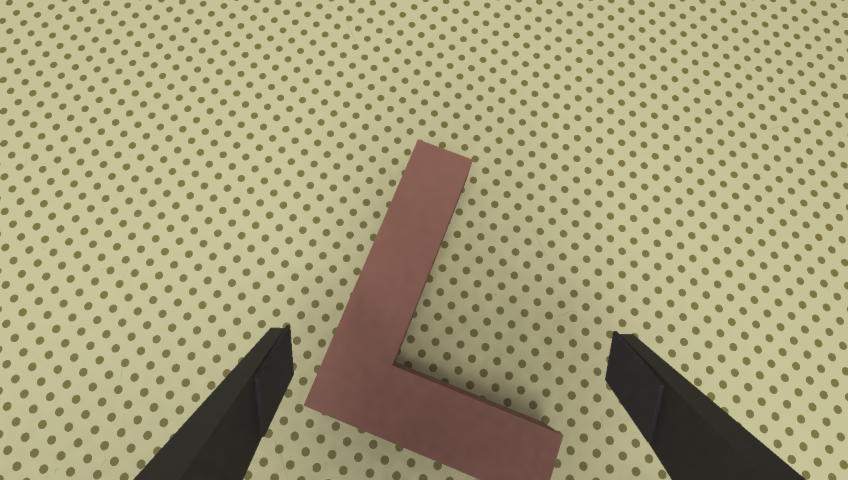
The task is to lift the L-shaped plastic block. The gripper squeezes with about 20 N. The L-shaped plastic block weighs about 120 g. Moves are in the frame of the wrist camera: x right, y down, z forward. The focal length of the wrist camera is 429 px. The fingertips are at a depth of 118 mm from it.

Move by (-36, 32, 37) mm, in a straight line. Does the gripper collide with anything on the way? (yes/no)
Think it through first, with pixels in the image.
Path of the gripper's tip: (451, 352) to (346, 415)
Height above the table: 81 mm to 37 mm
Nothing is in the way.
Answer: no
